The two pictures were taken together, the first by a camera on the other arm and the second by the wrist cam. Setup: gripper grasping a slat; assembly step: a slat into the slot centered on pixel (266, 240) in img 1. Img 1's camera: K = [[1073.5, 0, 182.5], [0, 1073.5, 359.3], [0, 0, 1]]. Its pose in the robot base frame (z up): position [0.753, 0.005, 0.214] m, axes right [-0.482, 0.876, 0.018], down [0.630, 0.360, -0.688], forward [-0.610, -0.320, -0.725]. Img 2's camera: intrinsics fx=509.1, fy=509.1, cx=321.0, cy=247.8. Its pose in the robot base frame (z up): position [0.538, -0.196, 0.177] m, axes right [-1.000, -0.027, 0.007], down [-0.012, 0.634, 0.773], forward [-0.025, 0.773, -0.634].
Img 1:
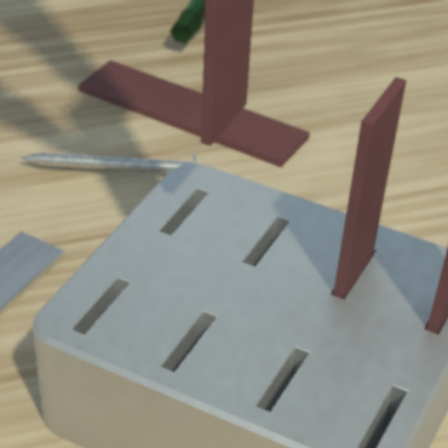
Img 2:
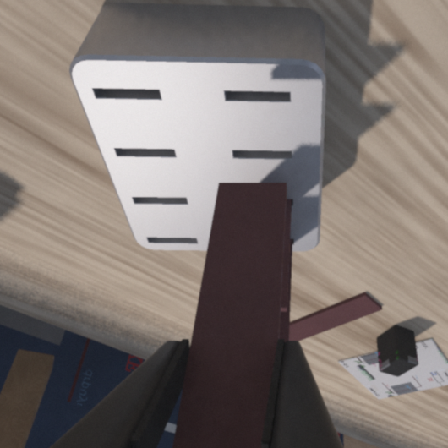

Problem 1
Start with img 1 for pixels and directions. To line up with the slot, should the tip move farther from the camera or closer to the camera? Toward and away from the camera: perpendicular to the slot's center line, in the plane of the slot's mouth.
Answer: Closer
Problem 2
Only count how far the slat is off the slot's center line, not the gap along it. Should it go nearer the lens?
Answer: Yes
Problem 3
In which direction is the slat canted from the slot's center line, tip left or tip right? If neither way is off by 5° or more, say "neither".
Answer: neither
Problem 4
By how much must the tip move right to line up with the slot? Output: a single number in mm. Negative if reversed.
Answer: +12.8
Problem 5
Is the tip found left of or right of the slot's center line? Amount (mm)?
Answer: Left, 12.8 mm
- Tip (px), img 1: (224, 123)
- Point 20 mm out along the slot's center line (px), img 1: (272, 177)
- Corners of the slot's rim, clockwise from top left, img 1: (278, 216), (290, 220), (255, 266), (242, 261)
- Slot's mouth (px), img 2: (262, 154)
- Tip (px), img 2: (253, 185)
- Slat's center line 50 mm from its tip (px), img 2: (236, 332)
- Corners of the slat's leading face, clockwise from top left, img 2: (218, 182), (286, 182), (286, 188), (220, 188)
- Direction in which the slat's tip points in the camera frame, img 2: [-0.01, -0.77, 0.63]
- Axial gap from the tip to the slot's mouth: 30.5 mm
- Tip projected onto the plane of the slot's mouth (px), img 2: (260, 122)
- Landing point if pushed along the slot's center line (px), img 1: (218, 222)
